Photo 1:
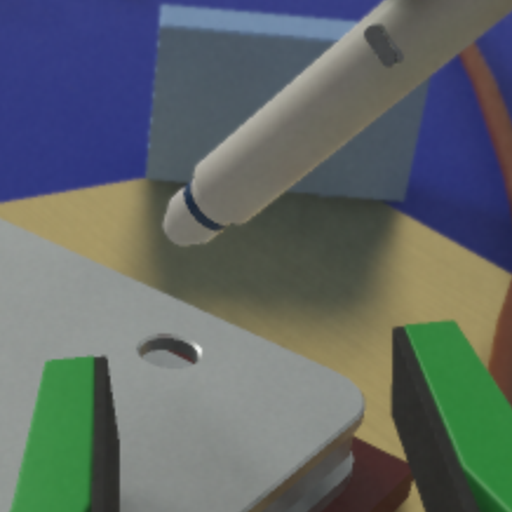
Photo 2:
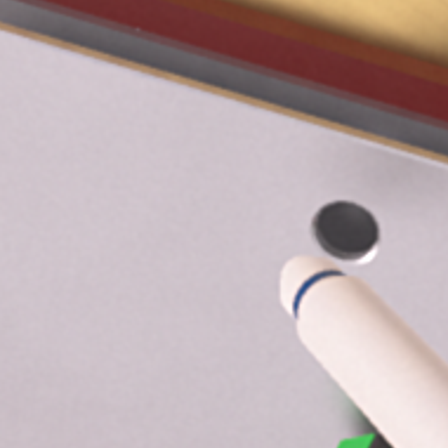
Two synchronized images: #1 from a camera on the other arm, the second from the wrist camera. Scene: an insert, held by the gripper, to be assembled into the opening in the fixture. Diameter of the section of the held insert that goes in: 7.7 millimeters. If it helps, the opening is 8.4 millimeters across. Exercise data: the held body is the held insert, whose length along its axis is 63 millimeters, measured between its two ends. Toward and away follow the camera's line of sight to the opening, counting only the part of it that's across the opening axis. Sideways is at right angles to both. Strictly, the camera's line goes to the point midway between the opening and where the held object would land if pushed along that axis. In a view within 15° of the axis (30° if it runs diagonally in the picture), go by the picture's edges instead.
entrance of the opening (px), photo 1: [169, 350]
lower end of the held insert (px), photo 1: [175, 231]
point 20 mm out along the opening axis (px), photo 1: [184, 222]
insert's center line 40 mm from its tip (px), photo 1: [394, 49]
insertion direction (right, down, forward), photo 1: [-0.08, 0.88, 0.48]
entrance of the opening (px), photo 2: [345, 233]
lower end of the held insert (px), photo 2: [298, 272]
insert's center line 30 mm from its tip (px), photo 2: [426, 410]
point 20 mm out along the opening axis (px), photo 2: [311, 311]
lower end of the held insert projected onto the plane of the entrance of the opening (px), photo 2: [327, 209]
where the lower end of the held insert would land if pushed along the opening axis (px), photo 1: [164, 336]
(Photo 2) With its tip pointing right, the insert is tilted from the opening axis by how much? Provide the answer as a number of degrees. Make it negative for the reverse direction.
-37
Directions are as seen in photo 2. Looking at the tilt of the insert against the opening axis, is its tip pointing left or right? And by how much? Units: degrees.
left, 37°
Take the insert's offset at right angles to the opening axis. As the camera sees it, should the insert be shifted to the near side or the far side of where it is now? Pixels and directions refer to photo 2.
the far side
